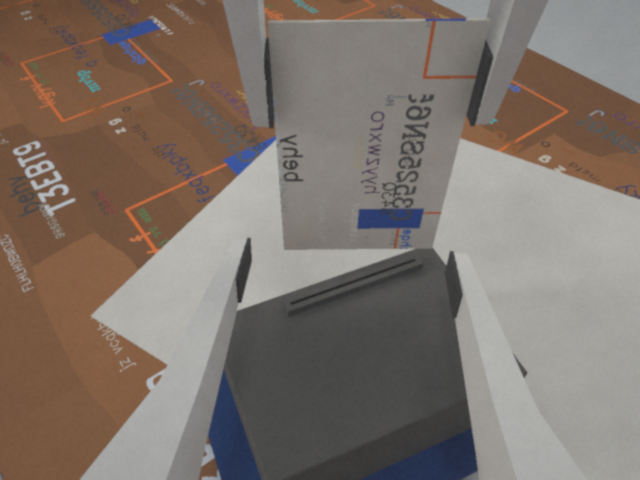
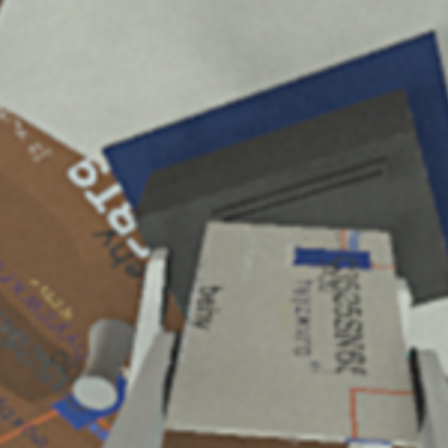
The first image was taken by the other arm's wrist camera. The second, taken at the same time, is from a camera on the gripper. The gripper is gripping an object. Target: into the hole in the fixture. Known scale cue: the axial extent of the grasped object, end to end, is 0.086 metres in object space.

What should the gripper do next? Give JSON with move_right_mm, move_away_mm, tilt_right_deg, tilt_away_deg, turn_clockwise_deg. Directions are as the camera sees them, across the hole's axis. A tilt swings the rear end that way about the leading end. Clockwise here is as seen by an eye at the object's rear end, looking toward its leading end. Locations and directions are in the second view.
{"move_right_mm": 0.0, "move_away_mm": 0.0, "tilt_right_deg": 0, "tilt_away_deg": 0, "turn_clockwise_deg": -23}
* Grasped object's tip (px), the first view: [357, 248]
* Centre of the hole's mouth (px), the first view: [354, 281]
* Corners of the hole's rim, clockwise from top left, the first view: [292, 301], [412, 259], [414, 261], [293, 304]
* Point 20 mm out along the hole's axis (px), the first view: [357, 248]
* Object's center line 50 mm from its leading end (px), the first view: [368, 138]
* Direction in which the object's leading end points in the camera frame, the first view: [0.01, 0.66, 0.75]
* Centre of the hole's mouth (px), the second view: [298, 197]
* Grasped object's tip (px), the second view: [297, 228]
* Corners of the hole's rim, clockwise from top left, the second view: [222, 218], [378, 170], [379, 174], [224, 221]
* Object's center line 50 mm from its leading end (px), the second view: [294, 331]
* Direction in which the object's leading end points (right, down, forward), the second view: [0.08, -0.61, 0.78]
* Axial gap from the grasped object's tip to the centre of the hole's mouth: 20 mm
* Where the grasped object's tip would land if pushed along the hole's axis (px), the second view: [298, 197]
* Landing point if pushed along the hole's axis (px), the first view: [354, 281]
